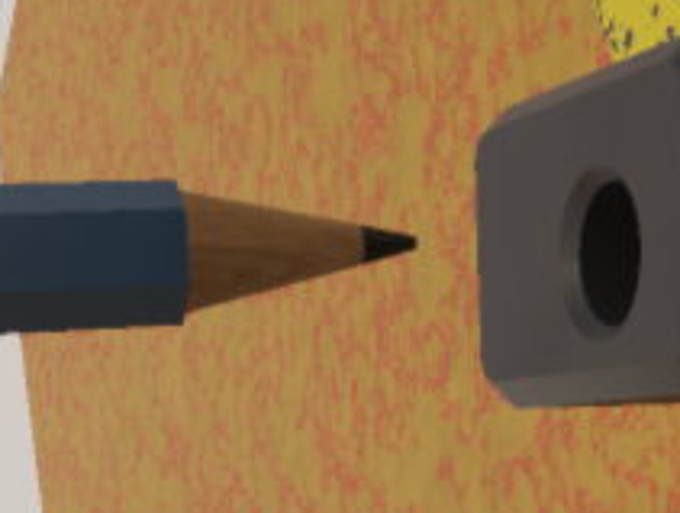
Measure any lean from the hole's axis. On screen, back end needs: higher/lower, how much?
Higher, 3°
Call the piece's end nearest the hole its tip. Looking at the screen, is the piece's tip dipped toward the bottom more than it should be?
No
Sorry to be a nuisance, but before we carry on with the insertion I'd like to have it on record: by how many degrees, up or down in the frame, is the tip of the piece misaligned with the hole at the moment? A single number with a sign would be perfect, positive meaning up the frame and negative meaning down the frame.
+3°
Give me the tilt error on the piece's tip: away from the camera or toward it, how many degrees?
Toward the camera, 8°
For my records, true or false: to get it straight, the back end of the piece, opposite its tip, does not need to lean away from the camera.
True
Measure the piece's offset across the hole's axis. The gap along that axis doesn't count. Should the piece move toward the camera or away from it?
toward
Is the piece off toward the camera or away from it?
away
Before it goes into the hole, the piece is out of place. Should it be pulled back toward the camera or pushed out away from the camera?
Pulled back
